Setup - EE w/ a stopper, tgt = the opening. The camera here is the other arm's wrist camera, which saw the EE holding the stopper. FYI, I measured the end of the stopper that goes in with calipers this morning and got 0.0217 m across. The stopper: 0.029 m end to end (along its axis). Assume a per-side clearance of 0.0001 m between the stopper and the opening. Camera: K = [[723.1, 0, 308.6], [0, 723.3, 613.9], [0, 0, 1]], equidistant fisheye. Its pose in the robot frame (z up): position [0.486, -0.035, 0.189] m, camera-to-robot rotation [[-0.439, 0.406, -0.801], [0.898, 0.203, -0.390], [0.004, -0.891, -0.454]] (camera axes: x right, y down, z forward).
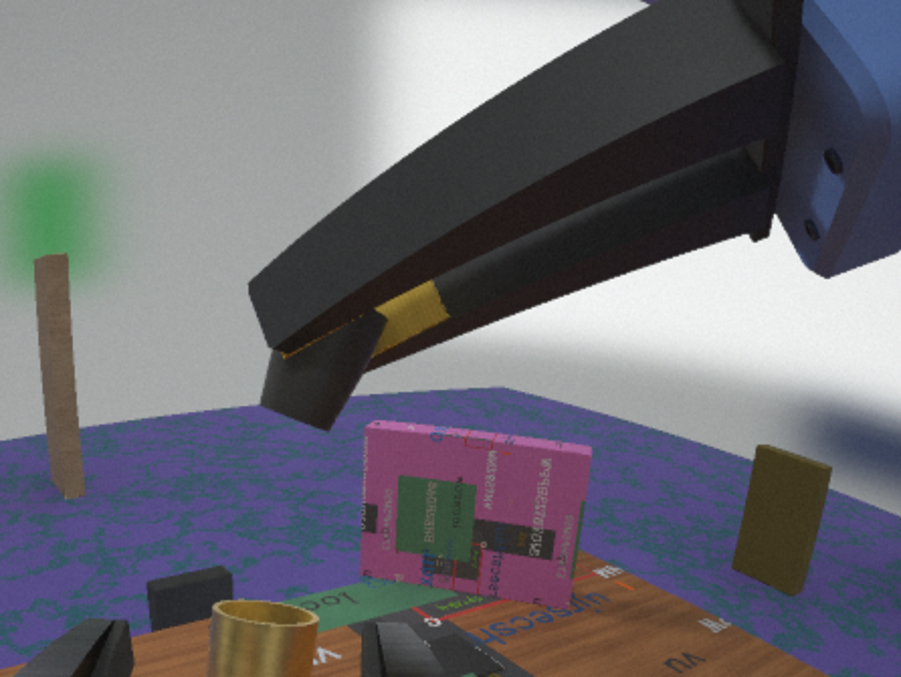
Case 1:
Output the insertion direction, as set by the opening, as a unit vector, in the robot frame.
[0.28, 0.00, -0.96]

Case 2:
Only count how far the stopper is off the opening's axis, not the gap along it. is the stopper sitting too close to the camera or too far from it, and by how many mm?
too far from the camera, 6.2 mm

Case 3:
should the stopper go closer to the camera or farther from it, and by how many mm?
closer to the camera, 6.2 mm

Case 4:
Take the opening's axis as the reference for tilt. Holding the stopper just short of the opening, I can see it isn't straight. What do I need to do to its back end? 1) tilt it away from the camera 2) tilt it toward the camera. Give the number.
1

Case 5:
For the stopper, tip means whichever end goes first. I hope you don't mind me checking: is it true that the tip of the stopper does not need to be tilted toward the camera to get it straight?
No

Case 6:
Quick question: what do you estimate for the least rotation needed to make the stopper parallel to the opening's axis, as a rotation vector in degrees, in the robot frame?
[14, 2, 4]

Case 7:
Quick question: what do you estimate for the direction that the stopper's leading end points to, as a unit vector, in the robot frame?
[0.30, -0.26, -0.92]

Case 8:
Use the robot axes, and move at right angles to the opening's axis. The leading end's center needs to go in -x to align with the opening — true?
No

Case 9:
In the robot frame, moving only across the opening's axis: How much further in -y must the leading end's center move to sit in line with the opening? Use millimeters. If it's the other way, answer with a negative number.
-1.9

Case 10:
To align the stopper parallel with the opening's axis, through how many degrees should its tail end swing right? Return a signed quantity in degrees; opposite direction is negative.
-14

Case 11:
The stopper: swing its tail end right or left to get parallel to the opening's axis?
Left
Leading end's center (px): (294, 418)
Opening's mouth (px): (265, 611)
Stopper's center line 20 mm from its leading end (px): (326, 338)
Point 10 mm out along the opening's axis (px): (271, 569)
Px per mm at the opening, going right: 4.4
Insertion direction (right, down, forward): [-0.13, 0.97, 0.21]
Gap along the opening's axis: 44.7 mm
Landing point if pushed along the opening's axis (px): (270, 606)
